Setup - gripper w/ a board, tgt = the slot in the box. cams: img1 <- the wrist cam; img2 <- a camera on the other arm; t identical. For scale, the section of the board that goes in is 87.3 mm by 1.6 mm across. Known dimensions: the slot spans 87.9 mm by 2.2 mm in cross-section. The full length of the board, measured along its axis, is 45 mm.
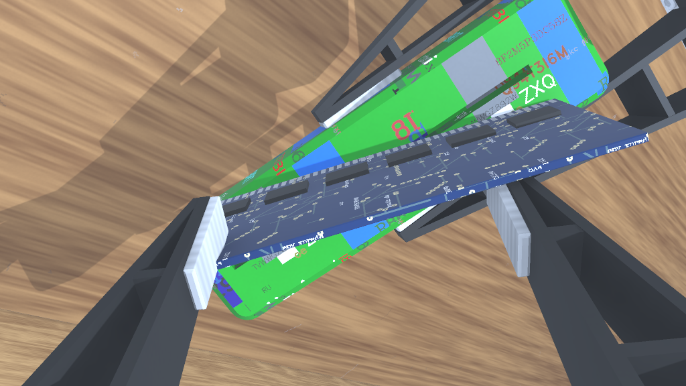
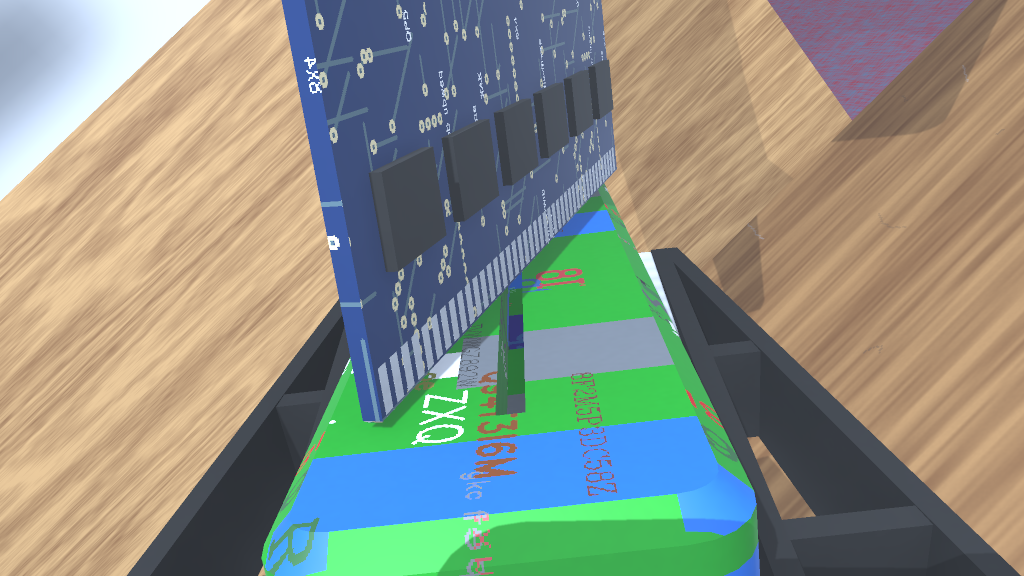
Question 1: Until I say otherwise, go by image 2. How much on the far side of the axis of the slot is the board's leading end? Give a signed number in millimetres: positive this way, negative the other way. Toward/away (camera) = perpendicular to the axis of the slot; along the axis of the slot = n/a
-3.1
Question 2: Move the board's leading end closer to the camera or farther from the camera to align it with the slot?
farther
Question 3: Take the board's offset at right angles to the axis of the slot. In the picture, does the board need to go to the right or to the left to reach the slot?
It needs to go to the left.
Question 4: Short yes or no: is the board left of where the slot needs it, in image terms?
No
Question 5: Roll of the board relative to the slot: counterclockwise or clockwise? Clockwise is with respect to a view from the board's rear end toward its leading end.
clockwise
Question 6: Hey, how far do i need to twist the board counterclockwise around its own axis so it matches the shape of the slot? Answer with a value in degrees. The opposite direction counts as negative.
+17
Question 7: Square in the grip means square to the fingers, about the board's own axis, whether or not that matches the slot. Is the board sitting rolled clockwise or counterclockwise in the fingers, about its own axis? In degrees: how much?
counterclockwise, 10°
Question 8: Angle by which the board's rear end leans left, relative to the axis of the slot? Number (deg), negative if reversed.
0
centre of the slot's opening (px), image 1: [374, 171]
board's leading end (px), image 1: [378, 155]
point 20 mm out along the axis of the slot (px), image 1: [379, 194]
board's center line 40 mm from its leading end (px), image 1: [391, 203]
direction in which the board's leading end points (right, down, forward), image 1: [0.00, -0.27, 0.96]
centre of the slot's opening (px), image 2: [512, 252]
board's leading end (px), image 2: [537, 249]
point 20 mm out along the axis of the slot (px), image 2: [489, 81]
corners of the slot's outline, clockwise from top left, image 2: [506, 184], [519, 182], [525, 403], [495, 406]
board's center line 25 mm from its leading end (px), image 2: [510, 25]
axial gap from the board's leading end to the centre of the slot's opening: 0.8 mm
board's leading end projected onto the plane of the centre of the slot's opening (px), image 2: [538, 256]
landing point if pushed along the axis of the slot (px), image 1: [377, 155]
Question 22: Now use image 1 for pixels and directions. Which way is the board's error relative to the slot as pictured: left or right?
Right
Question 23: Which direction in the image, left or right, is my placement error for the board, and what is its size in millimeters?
Right, 0.7 mm
